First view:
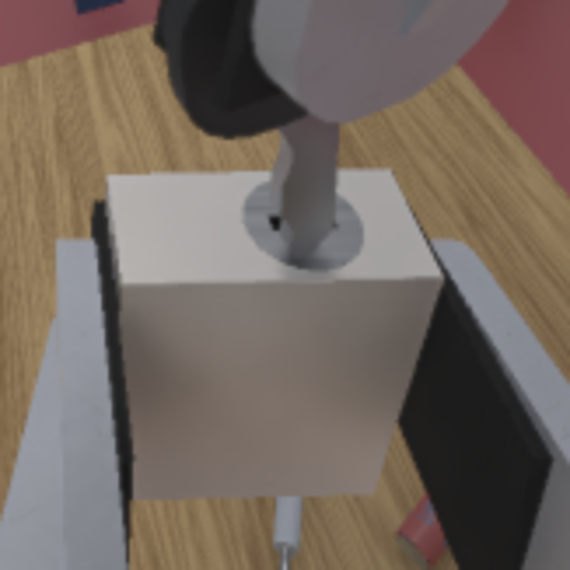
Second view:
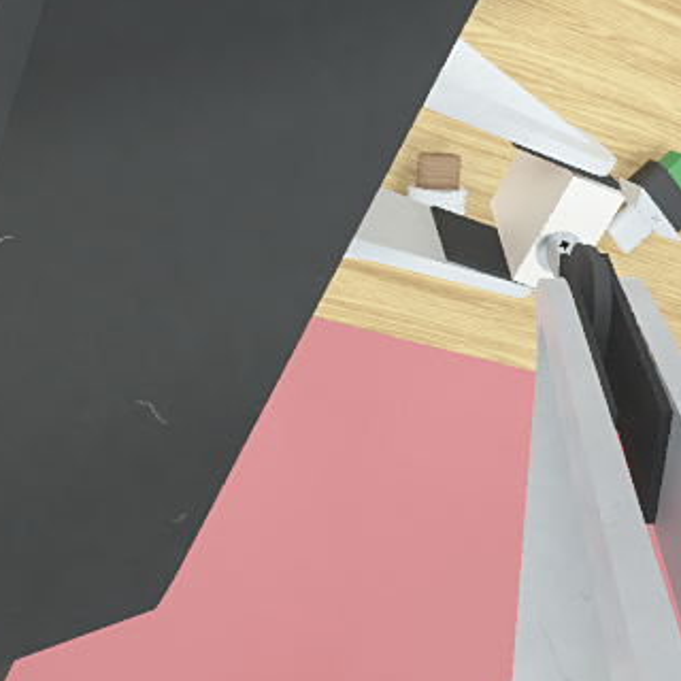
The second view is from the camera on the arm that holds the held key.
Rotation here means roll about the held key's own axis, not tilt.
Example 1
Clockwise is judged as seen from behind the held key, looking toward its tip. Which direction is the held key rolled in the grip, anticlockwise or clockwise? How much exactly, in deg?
9.4 deg clockwise
